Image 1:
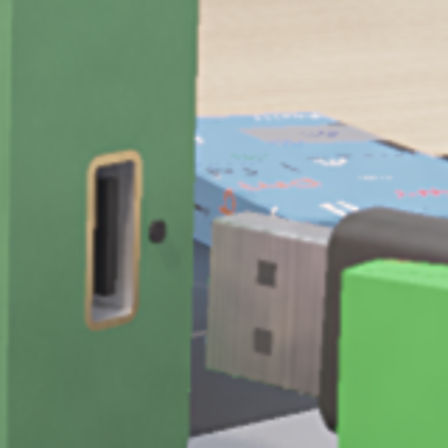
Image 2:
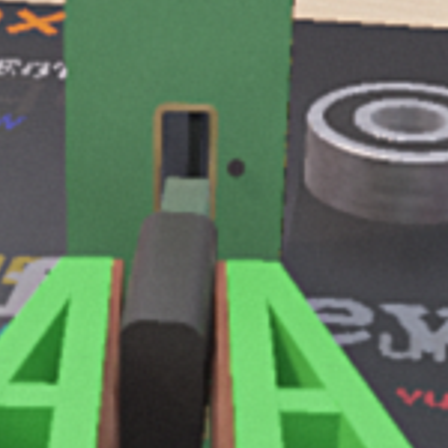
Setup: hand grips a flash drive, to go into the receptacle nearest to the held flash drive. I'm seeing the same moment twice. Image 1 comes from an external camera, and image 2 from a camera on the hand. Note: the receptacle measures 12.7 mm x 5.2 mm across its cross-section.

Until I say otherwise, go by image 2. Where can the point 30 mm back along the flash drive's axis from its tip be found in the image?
(162, 390)
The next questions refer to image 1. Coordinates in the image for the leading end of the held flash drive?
(225, 289)
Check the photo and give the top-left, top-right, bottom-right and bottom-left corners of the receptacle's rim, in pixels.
(93, 166), (135, 158), (132, 313), (90, 323)
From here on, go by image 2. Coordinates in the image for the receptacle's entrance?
(185, 165)
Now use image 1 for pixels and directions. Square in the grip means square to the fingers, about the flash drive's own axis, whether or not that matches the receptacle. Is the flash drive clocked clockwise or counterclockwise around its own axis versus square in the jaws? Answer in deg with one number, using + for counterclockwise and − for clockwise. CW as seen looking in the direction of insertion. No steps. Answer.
0
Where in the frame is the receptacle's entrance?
(113, 240)
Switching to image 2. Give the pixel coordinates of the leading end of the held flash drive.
(187, 231)
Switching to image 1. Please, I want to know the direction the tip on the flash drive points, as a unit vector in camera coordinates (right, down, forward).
[-0.63, -0.18, 0.76]
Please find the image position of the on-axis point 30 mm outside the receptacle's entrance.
(440, 296)
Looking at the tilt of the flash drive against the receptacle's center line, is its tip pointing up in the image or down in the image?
Up
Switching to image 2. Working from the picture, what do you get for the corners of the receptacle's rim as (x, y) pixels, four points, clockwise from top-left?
(161, 109), (211, 110), (208, 220), (159, 219)
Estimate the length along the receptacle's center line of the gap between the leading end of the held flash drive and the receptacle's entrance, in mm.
11 mm
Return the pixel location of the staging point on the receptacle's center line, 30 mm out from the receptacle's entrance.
(178, 299)
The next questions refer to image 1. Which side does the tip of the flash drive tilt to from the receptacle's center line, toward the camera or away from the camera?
Away
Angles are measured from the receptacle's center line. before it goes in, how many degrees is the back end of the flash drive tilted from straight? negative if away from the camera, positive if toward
+3°
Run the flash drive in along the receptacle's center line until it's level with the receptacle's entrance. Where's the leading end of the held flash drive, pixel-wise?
(116, 270)
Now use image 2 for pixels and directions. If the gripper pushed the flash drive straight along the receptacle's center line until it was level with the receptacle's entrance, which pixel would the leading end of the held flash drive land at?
(189, 187)
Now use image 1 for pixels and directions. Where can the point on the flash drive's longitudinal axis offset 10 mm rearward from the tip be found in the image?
(329, 313)
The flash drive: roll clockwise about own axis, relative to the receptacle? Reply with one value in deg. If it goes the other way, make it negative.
0
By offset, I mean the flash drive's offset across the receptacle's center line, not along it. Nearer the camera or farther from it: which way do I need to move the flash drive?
Nearer the camera.
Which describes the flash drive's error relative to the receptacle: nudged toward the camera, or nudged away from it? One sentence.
It's nudged away from the camera.
